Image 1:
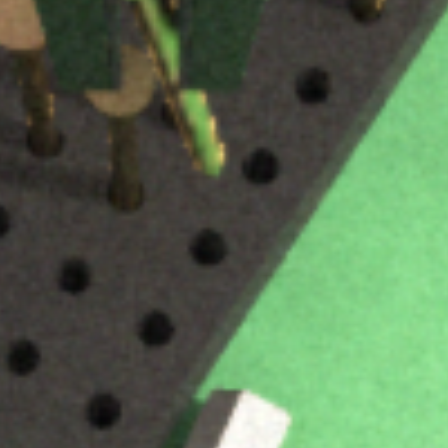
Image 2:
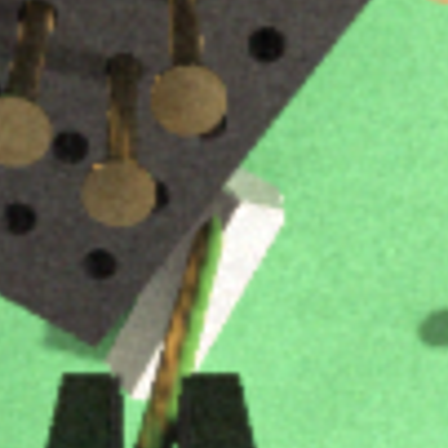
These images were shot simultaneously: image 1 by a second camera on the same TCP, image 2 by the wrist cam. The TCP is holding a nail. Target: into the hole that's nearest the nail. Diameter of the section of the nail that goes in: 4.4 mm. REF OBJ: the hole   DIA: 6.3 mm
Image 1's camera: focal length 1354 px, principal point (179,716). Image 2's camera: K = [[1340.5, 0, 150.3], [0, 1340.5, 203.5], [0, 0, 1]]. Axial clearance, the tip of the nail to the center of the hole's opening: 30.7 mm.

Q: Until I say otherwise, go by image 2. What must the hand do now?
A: Swing the nail's back end 10° to the right, pivoting on its tip. Then guide it straight in.
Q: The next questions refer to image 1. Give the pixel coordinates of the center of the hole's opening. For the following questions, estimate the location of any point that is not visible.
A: (207,248)
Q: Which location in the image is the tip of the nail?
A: (214,175)
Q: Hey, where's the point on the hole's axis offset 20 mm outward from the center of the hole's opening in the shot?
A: (212,202)
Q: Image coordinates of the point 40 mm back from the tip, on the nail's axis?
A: (168,47)
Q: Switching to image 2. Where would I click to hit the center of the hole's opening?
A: (207,122)
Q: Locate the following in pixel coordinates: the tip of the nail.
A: (214,216)
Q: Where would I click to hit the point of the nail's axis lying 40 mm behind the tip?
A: (168,391)
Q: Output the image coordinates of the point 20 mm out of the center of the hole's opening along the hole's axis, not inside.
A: (212,180)
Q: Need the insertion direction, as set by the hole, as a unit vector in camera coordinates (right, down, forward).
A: [0.00, -0.48, 0.88]
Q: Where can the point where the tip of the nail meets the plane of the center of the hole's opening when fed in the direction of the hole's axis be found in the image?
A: (206,123)
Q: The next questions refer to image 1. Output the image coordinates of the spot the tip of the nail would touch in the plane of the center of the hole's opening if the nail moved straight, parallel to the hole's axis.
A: (206,248)
